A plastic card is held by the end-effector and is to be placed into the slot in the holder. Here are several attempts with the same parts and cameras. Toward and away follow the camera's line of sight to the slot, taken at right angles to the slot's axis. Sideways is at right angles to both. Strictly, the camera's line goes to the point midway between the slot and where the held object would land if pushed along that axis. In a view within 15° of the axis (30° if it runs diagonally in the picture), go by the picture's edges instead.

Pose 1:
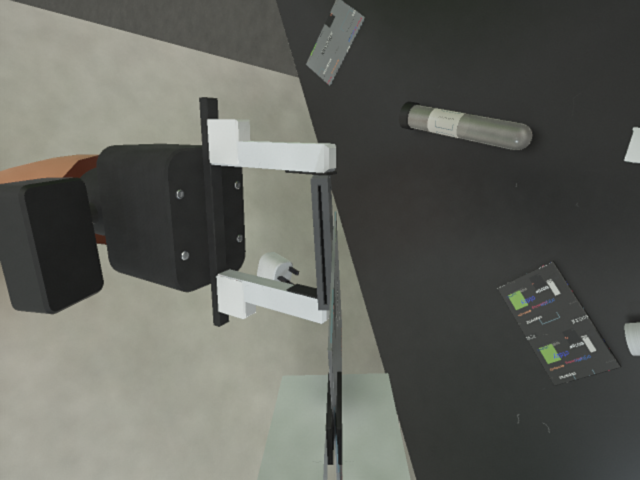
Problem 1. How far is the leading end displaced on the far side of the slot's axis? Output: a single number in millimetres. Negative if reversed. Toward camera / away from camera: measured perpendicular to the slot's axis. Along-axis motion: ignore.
8

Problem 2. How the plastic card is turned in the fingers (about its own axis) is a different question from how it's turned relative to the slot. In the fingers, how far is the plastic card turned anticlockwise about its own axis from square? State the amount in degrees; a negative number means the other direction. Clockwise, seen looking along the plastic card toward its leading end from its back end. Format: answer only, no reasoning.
0

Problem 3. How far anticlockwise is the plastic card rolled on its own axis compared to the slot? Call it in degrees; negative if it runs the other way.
0

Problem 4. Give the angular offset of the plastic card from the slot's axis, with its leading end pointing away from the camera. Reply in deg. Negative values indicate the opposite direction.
-12

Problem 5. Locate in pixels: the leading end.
[338, 269]

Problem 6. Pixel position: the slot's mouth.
[322, 246]

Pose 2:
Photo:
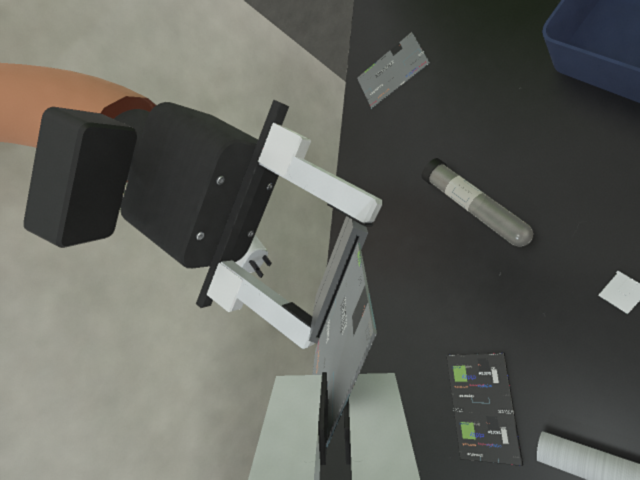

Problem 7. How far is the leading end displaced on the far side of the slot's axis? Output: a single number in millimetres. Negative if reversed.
0

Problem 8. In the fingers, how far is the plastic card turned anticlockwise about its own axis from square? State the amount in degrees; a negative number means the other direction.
-23

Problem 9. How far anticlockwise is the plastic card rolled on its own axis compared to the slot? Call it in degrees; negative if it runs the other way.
0

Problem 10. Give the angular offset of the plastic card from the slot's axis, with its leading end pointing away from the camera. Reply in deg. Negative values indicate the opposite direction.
0

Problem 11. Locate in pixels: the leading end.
[336, 297]

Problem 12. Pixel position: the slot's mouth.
[337, 288]

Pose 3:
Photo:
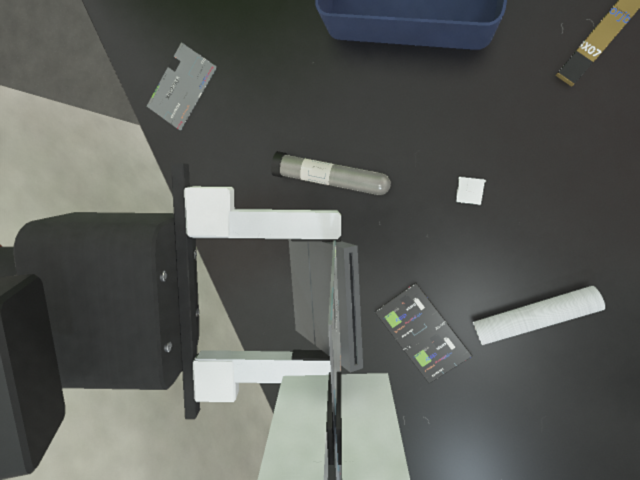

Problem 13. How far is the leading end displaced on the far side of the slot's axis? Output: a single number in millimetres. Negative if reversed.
-13

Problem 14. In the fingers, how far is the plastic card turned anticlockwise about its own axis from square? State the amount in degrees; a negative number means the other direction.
0

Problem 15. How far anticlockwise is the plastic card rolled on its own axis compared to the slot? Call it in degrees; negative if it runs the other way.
0

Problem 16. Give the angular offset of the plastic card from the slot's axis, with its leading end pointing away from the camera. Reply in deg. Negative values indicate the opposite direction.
25

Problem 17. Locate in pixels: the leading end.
[337, 299]

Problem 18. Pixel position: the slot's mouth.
[353, 310]

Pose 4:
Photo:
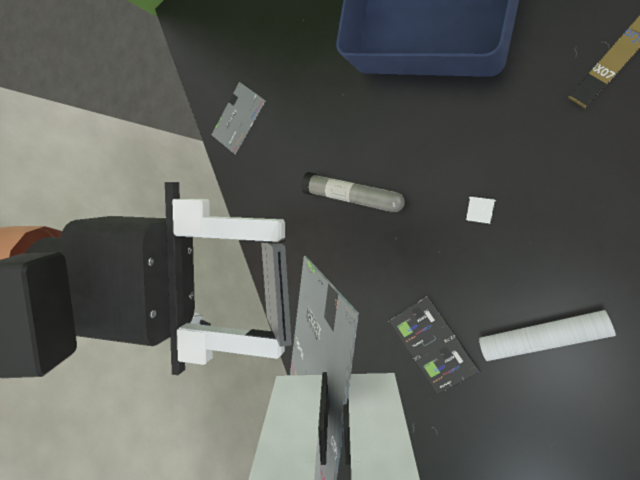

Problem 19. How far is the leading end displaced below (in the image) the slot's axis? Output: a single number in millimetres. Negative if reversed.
-7

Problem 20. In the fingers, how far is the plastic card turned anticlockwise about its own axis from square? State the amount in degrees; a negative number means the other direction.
-10

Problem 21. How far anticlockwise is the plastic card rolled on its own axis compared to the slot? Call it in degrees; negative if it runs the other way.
-10

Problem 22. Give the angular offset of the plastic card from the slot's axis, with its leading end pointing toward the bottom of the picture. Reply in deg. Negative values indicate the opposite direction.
-1

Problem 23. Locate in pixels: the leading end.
[297, 315]

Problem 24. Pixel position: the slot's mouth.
[282, 297]

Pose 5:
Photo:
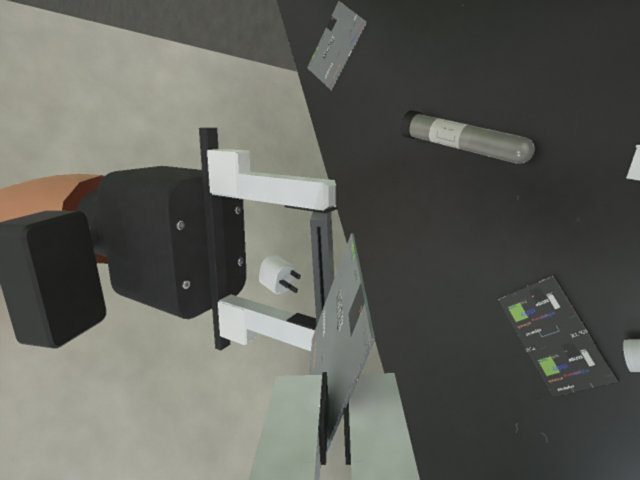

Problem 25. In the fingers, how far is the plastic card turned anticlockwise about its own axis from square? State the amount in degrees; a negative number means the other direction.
-22

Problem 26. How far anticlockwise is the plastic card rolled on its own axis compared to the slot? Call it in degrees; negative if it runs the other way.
-22

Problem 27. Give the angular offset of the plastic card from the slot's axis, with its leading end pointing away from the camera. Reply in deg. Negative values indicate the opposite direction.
-2

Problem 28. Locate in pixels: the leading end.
[331, 288]

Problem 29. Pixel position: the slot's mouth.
[322, 285]

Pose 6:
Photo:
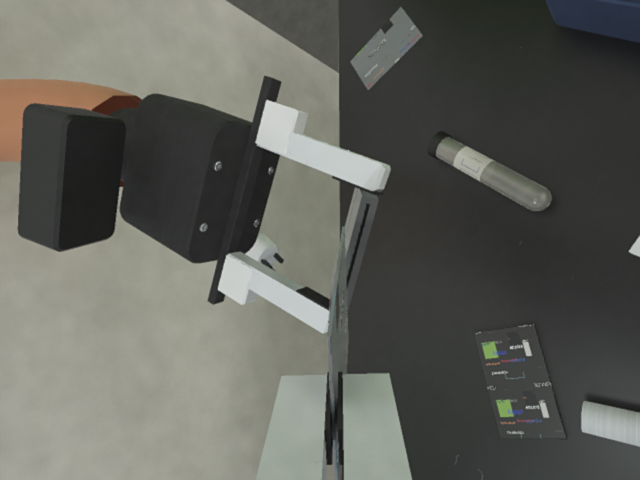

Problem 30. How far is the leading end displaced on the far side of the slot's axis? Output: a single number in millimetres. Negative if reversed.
9

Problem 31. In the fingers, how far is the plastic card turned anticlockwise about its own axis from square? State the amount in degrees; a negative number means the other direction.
0

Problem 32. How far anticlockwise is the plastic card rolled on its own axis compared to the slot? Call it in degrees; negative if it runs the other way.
16

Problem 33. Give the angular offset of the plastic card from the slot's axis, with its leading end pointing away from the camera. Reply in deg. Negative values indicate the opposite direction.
-5

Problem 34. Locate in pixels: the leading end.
[345, 284]

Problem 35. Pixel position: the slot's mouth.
[352, 263]

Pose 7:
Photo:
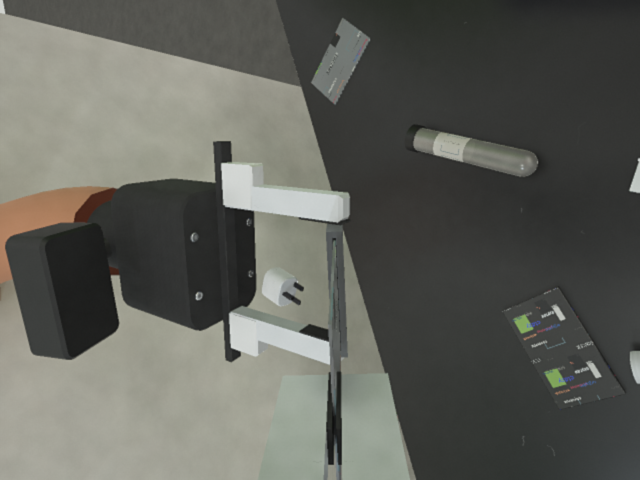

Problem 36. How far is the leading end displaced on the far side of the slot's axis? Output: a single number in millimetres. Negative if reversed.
0

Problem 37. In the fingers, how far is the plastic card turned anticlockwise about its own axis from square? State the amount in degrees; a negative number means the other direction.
0

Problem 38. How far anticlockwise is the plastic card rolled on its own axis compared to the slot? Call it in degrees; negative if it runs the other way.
0

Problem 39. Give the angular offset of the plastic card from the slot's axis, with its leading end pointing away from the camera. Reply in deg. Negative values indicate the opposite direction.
0

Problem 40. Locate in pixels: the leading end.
[337, 299]

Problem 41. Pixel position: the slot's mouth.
[337, 296]

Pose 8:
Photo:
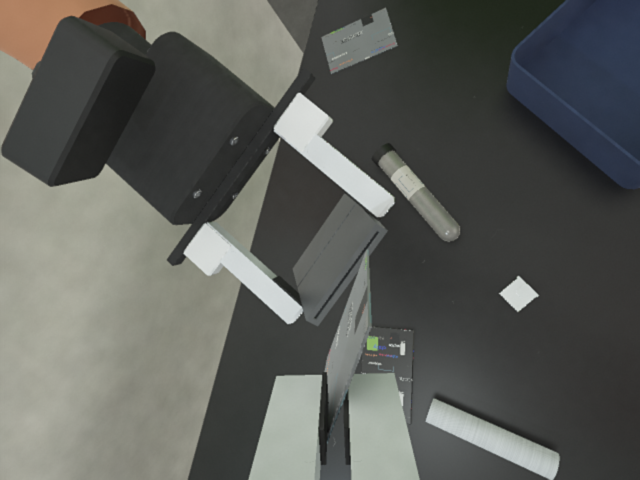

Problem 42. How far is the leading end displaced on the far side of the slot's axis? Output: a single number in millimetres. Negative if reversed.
1

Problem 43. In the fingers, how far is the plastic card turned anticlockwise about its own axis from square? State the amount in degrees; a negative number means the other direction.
-21

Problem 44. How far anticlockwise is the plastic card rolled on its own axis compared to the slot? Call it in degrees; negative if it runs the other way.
16

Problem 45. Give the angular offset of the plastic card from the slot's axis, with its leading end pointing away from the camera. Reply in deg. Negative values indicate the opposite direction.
16

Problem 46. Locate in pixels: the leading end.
[347, 305]

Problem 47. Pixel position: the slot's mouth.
[345, 276]
